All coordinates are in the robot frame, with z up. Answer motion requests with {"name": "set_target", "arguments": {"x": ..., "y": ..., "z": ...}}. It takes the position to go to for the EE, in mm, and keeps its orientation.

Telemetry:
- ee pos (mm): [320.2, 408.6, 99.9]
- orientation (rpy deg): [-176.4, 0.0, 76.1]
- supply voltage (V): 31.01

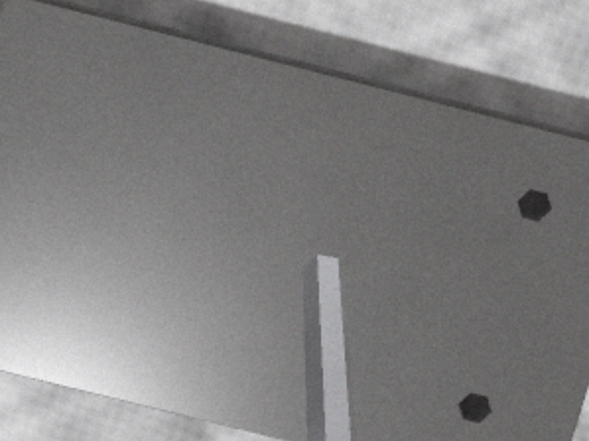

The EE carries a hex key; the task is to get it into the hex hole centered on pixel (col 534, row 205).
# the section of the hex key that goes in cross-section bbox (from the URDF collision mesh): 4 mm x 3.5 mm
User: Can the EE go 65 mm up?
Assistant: {"name": "set_target", "arguments": {"x": 320.2, "y": 408.6, "z": 164.9}}
